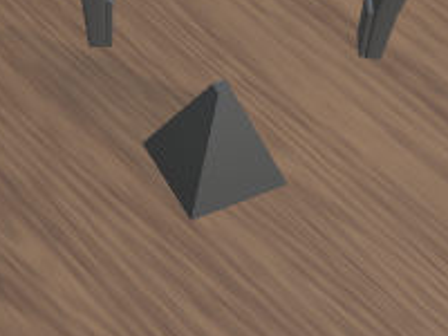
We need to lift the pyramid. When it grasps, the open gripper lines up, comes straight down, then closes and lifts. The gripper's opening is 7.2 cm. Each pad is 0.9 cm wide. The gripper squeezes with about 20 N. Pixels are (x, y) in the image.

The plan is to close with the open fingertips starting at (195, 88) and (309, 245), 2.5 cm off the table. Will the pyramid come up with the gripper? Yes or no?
Yes
